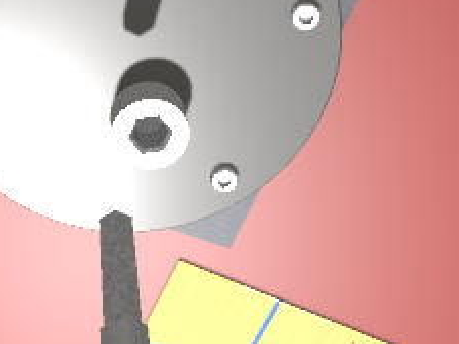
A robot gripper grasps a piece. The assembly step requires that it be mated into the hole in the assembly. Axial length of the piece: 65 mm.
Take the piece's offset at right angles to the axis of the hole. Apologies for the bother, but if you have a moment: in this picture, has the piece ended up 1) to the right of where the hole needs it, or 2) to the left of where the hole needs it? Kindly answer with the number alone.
2
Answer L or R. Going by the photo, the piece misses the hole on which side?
L
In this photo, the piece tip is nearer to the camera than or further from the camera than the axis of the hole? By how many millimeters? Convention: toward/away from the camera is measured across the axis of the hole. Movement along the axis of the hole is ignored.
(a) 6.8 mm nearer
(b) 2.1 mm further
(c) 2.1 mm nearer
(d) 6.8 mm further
b
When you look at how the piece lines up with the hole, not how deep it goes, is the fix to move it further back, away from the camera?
No
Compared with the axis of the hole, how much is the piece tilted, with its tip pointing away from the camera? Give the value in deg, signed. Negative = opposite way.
0
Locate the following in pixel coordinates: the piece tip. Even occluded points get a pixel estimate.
(116, 225)
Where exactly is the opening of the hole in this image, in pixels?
(150, 134)
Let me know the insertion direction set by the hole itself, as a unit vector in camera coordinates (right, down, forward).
[-0.01, -0.41, 0.91]
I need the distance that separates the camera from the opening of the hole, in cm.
23.0 cm
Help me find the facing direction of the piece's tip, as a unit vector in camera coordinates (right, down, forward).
[-0.02, -0.41, 0.91]
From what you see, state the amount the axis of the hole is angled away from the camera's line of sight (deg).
27°
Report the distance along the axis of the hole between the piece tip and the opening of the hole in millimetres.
31.0 mm
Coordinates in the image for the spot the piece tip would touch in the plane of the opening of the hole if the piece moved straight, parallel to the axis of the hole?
(111, 147)
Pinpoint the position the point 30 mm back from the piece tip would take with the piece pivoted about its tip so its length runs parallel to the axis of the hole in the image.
(122, 323)
